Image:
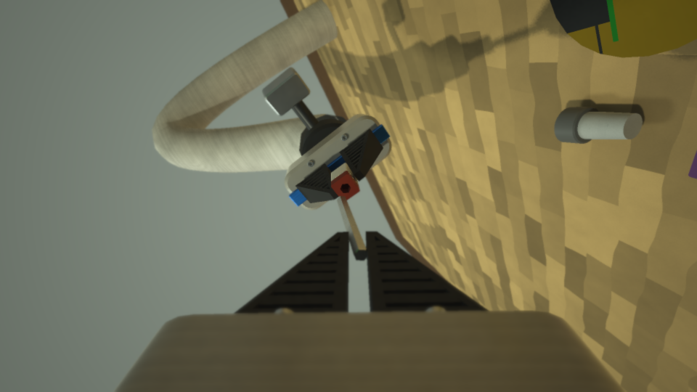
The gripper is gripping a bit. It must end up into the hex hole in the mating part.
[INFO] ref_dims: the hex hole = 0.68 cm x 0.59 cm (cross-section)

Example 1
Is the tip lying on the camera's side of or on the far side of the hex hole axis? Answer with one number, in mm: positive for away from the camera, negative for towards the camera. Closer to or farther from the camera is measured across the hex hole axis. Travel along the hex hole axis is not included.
+3.4
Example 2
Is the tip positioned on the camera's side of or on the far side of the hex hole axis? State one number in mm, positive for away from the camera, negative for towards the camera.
+3.4
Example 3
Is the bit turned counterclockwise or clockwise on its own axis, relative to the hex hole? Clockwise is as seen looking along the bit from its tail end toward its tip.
Clockwise
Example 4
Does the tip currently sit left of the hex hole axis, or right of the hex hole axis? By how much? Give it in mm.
Left, 2.8 mm
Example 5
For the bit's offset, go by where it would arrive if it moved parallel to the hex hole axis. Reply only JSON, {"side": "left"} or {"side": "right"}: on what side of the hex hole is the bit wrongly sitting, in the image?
{"side": "left"}
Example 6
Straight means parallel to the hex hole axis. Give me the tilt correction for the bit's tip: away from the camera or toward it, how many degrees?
Toward the camera, 3°
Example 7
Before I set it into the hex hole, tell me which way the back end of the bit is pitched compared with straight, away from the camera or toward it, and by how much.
Toward the camera by 3°
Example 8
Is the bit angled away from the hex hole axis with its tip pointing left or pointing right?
Left
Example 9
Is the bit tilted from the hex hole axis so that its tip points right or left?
Left
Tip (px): [341, 200]
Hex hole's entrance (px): [345, 188]
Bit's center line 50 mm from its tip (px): [355, 238]
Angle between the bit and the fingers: 10°
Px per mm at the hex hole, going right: 1.7
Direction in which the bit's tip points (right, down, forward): [-0.13, -0.31, 0.94]
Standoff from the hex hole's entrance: 9.8 mm
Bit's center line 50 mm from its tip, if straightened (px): [345, 245]
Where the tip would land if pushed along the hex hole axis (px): [341, 194]
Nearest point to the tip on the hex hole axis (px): [346, 194]
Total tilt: 6°
